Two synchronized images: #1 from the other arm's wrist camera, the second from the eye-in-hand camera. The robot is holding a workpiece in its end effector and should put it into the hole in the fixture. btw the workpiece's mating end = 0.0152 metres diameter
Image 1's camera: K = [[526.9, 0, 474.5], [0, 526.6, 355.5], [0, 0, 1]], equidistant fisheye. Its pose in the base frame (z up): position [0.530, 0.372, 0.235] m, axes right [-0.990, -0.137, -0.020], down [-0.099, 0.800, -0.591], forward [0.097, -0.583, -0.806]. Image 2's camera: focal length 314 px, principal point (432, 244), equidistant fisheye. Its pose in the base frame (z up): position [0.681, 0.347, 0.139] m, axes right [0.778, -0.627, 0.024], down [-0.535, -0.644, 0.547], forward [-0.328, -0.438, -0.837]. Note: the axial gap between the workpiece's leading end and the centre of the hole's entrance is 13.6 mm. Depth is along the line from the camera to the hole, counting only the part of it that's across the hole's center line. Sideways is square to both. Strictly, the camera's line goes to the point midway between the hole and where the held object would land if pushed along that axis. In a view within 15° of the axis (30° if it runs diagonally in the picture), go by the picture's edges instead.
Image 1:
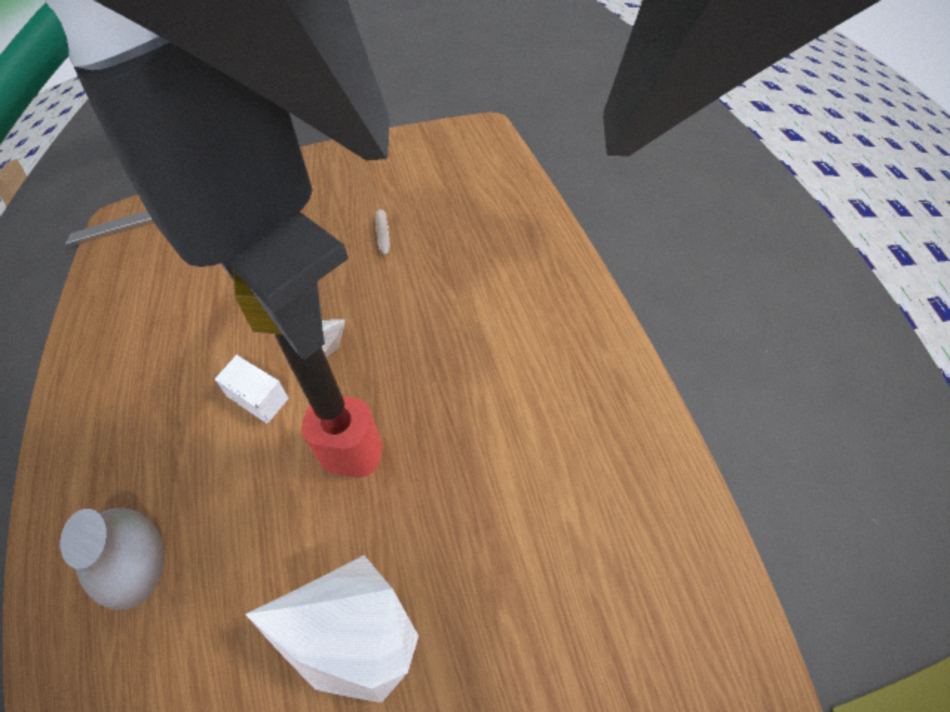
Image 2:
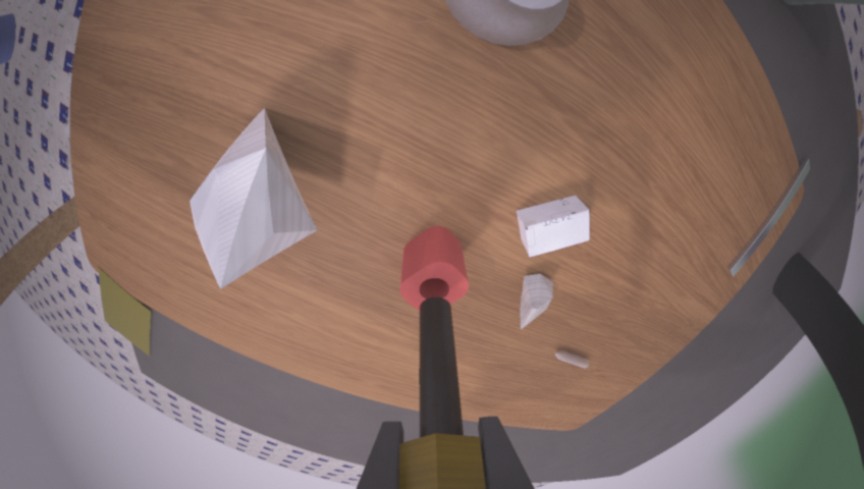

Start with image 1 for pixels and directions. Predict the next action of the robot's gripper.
It's lined up and straight, so guide it straight in.
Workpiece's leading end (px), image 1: (328, 405)
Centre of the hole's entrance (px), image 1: (335, 420)
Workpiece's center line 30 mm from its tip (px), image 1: (311, 368)
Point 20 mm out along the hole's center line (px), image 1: (325, 398)
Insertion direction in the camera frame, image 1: [0.02, 0.59, 0.81]
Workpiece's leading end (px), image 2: (435, 308)
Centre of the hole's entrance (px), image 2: (434, 289)
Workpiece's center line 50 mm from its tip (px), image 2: (439, 402)
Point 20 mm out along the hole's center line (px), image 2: (435, 318)
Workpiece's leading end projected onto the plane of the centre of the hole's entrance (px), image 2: (434, 289)
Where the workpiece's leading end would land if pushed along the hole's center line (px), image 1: (335, 420)
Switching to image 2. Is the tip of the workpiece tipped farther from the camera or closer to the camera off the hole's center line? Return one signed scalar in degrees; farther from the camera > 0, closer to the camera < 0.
0
